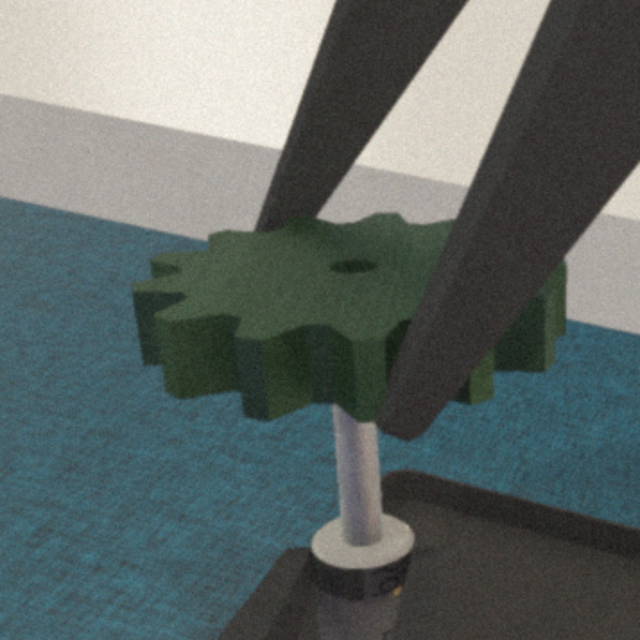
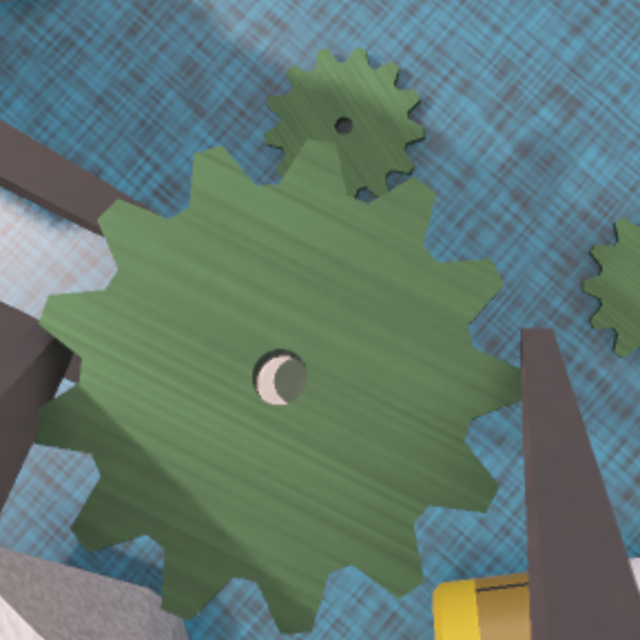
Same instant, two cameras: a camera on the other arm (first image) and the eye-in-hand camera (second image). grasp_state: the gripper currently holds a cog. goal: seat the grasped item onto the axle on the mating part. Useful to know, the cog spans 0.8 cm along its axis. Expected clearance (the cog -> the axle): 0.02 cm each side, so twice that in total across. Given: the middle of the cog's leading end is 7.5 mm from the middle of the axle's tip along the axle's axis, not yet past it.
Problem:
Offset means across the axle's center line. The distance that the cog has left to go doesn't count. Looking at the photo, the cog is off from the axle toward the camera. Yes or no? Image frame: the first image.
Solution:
Yes

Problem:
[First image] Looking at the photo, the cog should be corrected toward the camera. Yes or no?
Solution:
No

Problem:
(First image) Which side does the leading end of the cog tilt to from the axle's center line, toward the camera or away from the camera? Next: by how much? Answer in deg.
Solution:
Toward, 1°
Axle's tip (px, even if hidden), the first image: (353, 395)
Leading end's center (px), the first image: (358, 337)
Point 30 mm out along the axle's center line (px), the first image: (335, 136)
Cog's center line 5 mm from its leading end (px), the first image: (355, 295)
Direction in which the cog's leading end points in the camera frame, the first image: [0.01, 0.91, 0.42]
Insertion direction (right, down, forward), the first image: [0.00, 0.90, 0.45]
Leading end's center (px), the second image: (283, 382)
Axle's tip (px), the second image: (297, 380)
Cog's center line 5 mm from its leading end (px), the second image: (281, 379)
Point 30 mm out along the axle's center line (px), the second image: (276, 353)
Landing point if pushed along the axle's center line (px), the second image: (288, 388)
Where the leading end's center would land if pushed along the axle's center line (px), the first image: (362, 396)
